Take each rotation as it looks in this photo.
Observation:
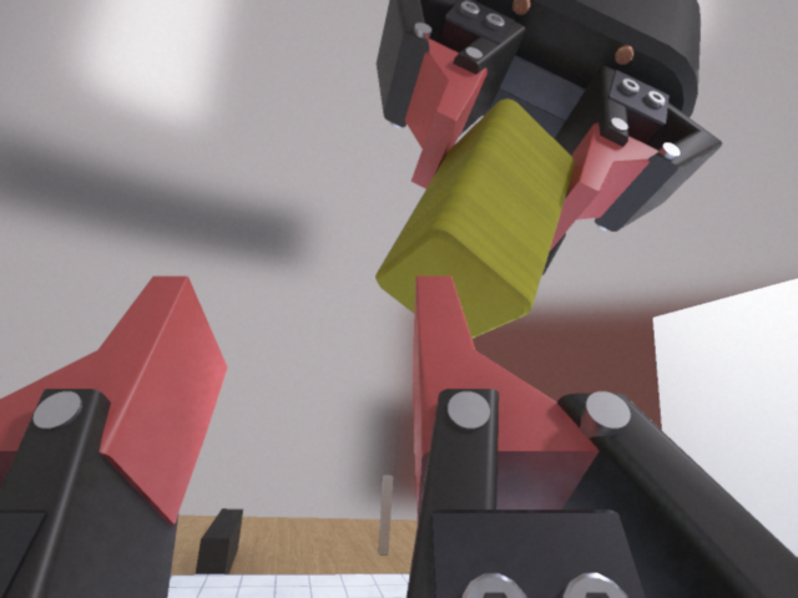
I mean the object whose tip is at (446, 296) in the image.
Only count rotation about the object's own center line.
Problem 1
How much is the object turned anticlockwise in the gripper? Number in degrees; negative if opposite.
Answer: -19
